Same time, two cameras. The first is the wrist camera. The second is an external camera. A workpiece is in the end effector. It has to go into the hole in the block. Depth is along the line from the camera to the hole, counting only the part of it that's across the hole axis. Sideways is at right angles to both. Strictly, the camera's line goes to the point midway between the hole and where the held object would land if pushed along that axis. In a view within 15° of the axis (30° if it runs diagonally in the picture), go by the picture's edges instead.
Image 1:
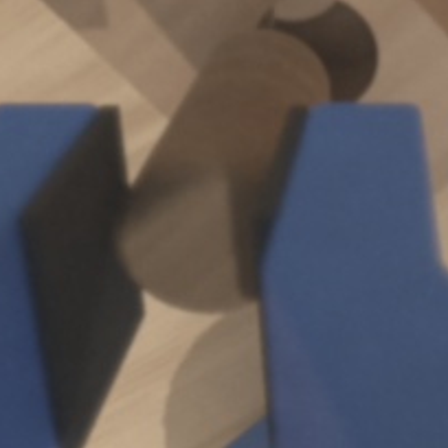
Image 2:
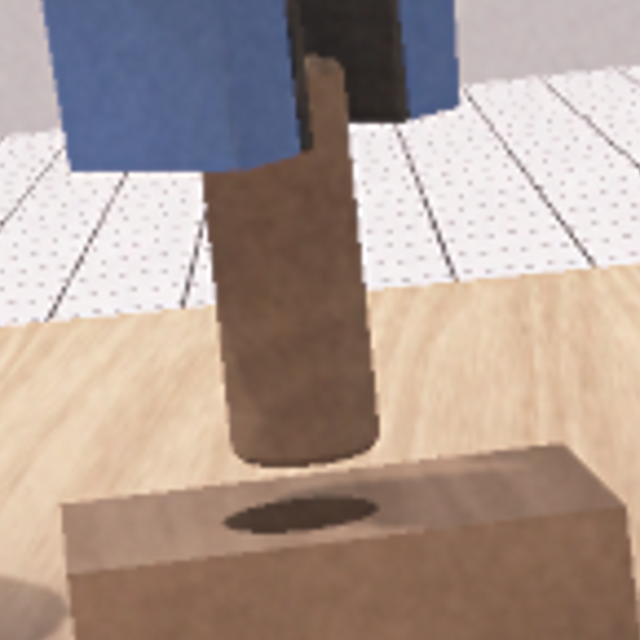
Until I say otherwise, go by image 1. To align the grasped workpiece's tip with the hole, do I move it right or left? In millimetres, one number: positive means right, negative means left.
3.5
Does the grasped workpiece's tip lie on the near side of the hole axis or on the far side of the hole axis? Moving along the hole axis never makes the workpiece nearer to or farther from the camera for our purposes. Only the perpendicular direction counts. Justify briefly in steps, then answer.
Image 1: leading end at (266, 88), hole at (314, 55)
Image 2: leading end at (306, 451), hole at (301, 514)
Let g be the gap along the axis, d the offset away from image 1's camera, and s the offset to the right in image 1
s ≈ -3.5 mm
In image 1 it looks 5.4 mm out along the axis: 0.37 g + 0.93 d + 0.03 s = 5.4
In image 2 it looks 5.9 mm out along the axis: 0.98 g + 0.19 d - 0.1 s = 5.9
Solving: g = 4.9 mm, d = 4.0 mm
Answer: Far side
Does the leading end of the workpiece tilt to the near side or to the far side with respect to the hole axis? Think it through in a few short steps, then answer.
Leading end at (266, 88)
30 mm back along its center line: (215, 207)
If it were straight, that would be at (206, 216)
The difference has a component of 11.5 px to the near side
At about 9.93 px/mm, that's 11.5 / 9.93 = 1.2 mm
Its rear end leans asin(1.2 / 30) = 2° that way, so its leading end points to the far side
Answer: Far side
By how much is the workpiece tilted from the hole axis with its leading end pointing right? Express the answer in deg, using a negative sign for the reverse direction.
-1
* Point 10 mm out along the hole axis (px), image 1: (302, 87)
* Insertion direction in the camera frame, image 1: [0.03, -0.44, 0.90]
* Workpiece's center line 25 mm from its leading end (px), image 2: (279, 192)
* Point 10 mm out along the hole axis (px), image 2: (289, 409)
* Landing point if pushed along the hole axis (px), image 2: (312, 502)
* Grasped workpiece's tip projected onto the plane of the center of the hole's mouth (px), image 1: (273, 72)
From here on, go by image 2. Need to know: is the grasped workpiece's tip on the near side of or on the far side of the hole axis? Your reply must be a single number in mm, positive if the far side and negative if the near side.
5.1
